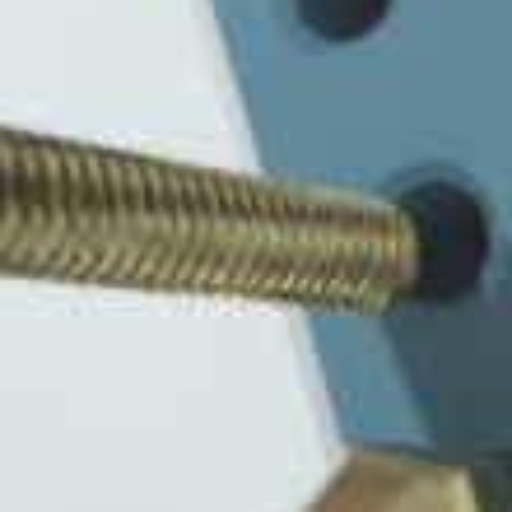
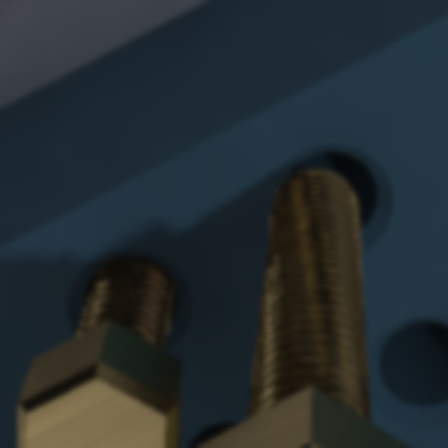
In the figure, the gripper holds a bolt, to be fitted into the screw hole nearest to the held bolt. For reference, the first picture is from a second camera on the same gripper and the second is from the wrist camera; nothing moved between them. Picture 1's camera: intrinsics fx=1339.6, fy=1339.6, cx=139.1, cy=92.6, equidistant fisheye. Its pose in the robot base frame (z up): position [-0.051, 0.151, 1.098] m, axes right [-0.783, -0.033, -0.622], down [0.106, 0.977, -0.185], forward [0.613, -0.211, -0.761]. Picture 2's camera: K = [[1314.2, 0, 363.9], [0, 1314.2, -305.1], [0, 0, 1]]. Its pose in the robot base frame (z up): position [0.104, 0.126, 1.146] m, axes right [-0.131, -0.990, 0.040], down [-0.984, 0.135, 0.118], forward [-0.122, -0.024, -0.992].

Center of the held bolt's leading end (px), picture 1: (371, 255)
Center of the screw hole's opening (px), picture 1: (425, 242)
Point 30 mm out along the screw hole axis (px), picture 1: (271, 210)
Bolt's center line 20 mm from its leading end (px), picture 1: (243, 237)
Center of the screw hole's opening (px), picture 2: (331, 203)
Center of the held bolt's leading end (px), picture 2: (315, 210)
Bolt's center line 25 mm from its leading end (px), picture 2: (313, 292)
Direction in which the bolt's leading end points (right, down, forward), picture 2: [-0.03, 0.01, 1.00]
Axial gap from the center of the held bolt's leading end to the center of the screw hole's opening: 6.6 mm
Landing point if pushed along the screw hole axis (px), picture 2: (315, 186)
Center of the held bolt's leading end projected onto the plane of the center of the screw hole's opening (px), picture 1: (401, 261)
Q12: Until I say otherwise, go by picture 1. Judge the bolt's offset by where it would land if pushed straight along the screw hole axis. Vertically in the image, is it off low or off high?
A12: Low
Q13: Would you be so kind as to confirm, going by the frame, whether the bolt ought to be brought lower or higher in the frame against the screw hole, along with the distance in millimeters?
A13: Higher, 2.4 mm
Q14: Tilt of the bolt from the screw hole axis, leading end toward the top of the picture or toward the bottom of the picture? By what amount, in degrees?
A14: 1° up
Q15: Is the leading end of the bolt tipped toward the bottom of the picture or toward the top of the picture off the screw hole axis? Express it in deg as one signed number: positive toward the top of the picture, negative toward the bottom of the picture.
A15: 1
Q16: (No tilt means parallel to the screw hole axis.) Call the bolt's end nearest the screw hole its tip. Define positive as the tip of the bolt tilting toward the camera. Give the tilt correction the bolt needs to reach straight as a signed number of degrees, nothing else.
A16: -7
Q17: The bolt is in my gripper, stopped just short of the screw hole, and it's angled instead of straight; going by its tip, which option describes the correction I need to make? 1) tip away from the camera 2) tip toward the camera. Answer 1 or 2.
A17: 1
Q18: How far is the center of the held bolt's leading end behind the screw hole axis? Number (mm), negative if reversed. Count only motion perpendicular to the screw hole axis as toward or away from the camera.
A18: 2.4
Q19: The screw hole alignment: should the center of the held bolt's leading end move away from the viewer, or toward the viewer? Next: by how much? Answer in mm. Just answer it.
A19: 2.4 mm toward
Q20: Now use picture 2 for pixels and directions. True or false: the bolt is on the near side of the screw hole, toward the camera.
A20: True
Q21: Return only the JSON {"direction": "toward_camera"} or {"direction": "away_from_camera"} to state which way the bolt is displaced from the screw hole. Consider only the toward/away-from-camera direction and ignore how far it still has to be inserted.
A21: {"direction": "toward_camera"}
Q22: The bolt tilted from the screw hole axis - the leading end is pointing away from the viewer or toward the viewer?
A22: Away
